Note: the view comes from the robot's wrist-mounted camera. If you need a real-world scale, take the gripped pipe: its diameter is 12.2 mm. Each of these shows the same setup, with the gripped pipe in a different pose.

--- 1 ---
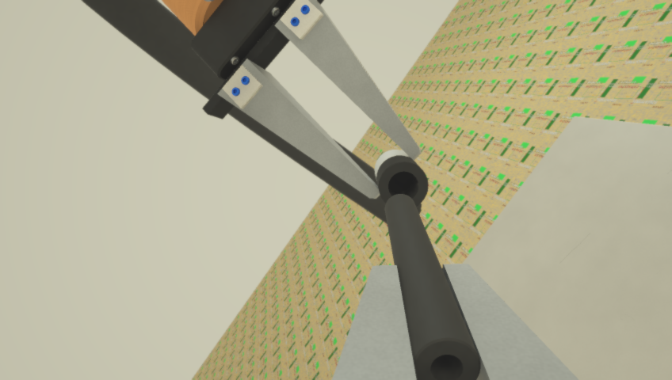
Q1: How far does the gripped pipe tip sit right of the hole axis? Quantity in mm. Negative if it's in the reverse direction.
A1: -4.1
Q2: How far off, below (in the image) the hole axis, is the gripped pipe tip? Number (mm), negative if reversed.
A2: 3.3
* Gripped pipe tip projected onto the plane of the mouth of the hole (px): (394, 193)

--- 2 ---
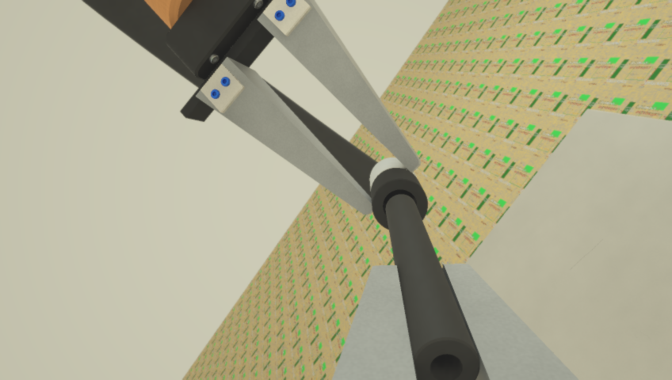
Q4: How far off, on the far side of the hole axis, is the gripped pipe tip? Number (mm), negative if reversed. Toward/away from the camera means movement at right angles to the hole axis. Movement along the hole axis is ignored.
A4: -0.1
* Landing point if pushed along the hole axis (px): (400, 205)
